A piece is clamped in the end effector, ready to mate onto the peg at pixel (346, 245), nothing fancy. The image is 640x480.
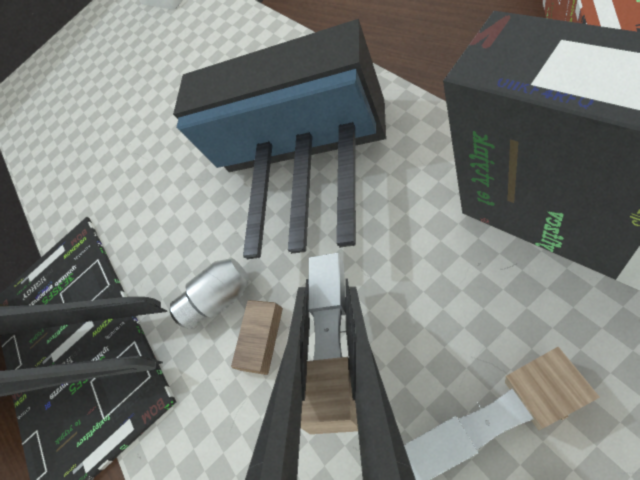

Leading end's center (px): x=326, y=260
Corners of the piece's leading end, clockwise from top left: x=308, y=257, x=338, y=252, x=344, y=263, x=315, y=268
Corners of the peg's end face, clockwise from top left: x=336, y=245, x=353, y=243, x=355, y=246, x=339, y=248
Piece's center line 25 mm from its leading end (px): x=327, y=318
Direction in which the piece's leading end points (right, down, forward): [0.00, -0.81, 0.58]
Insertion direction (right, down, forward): [0.03, -0.90, 0.43]
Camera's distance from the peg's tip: 16.5 cm
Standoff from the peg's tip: 5 mm
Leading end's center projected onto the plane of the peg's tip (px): x=326, y=248
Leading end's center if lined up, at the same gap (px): x=346, y=258

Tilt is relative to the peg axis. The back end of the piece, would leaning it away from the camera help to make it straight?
Yes

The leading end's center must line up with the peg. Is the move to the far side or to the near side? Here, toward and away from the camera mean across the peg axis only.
Near side

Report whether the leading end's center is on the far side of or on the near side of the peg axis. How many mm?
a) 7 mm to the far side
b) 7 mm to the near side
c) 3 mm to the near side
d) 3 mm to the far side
d

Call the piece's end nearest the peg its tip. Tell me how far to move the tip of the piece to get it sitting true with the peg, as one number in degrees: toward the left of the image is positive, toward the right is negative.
-2°

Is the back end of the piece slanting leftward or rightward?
It slants rightward.

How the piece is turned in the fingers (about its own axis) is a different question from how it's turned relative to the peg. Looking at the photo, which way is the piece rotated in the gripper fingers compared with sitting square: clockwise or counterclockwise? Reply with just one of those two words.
counterclockwise

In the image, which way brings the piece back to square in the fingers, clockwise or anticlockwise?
clockwise

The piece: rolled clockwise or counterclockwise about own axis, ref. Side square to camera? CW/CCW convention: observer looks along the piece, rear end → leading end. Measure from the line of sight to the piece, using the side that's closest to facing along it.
Counterclockwise
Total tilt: 10 degrees
